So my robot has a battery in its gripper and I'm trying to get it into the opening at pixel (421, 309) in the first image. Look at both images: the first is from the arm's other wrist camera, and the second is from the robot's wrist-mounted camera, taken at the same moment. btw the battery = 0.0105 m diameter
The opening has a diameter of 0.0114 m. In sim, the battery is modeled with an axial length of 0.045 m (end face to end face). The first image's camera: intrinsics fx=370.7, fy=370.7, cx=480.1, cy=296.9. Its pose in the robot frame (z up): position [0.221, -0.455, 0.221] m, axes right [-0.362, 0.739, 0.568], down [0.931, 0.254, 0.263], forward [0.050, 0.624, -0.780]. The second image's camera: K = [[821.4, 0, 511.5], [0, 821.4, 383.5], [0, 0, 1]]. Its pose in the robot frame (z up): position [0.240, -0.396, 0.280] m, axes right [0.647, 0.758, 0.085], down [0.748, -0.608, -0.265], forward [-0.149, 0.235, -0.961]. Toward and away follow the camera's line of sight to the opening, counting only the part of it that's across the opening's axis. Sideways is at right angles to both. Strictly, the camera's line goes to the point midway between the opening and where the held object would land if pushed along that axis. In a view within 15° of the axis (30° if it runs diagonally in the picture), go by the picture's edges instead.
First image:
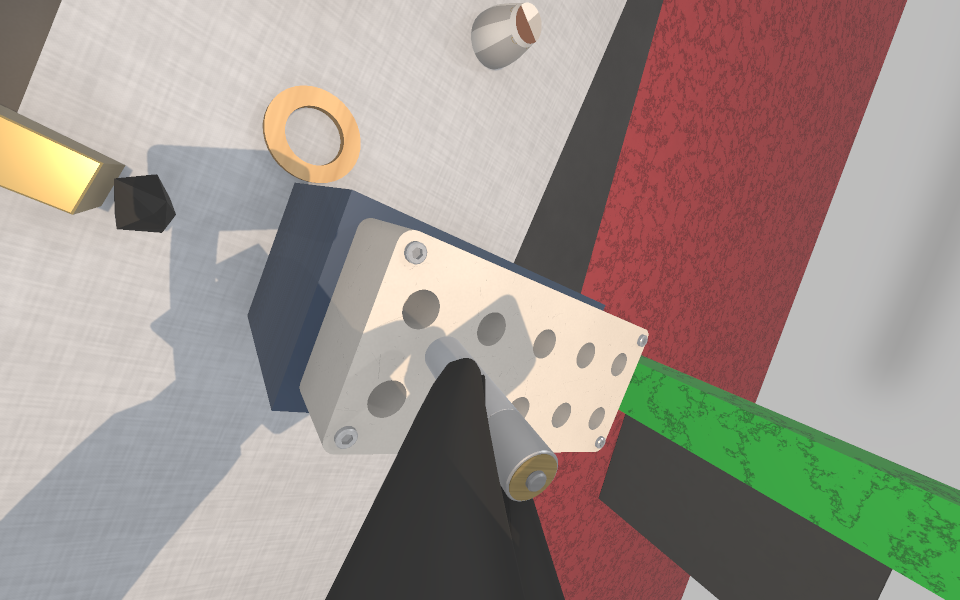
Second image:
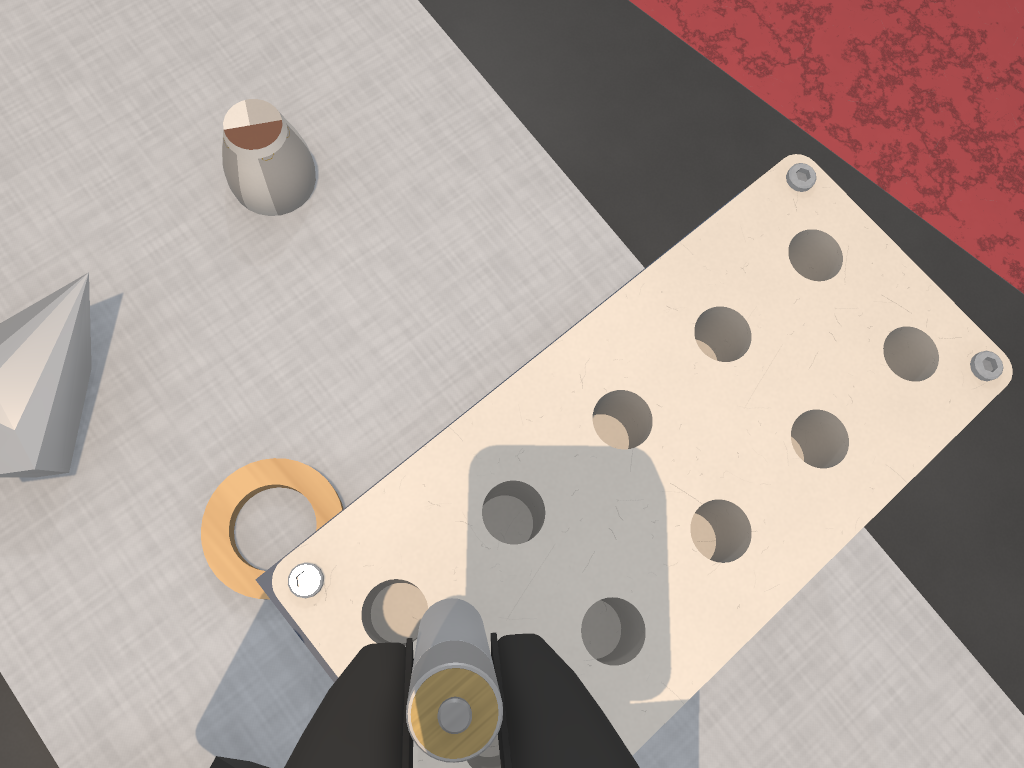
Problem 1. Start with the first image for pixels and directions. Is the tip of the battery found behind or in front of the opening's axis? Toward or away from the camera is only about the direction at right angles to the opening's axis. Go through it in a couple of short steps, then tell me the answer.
Tip at (443, 353), opening at (421, 309)
Gap along the axis ≈ 9.3 mm
Pushed straight in, it lands at (427, 341)
Its miss has a component of 23.4 px away from the viewer
Scale that way ≈ 2.98 px/mm
Offset = 23.4 / 2.98 = 7.9 mm
Final answer: behind
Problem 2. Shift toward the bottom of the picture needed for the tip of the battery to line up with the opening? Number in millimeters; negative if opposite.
-6.1
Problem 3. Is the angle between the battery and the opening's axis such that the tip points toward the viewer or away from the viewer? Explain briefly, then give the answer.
Tip at (443, 353)
30 mm back along its center line: (495, 425)
If it were straight, that would be at (515, 409)
The difference has a component of 6.4 px toward the viewer
At about 3.19 px/mm, that's 6.4 / 3.19 = 2.0 mm
Its back end leans asin(2.0 / 30) = 4° that way, so its tip points away from the viewer
Final answer: away
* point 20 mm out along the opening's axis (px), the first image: (459, 334)
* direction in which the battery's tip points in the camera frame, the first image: [-0.43, -0.35, 0.83]
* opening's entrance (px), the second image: (395, 613)
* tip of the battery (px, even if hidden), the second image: (451, 631)
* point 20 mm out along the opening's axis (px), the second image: (388, 613)
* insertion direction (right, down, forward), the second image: [-0.09, 0.26, 0.96]
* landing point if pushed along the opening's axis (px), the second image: (450, 629)
